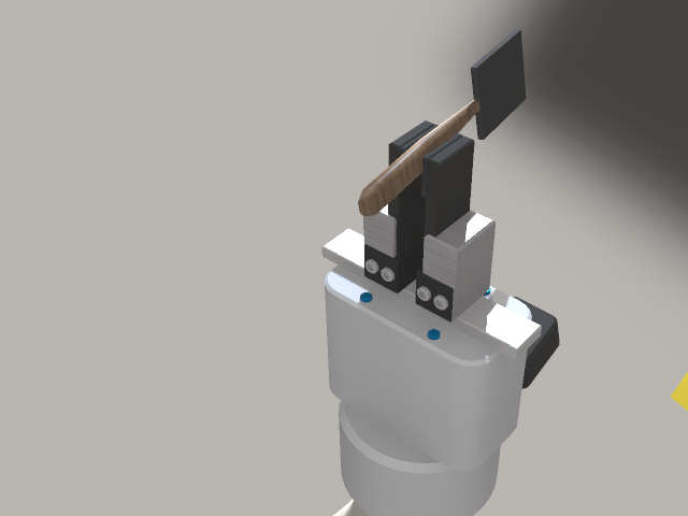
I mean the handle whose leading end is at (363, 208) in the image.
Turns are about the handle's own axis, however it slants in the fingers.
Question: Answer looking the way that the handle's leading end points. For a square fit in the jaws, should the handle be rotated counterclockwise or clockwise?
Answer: Counterclockwise

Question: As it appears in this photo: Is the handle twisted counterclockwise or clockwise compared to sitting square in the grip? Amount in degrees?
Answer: Counterclockwise, 10°

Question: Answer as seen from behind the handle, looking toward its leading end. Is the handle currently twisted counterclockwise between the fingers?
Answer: No

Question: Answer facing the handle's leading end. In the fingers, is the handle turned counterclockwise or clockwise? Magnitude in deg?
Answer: Counterclockwise, 10°
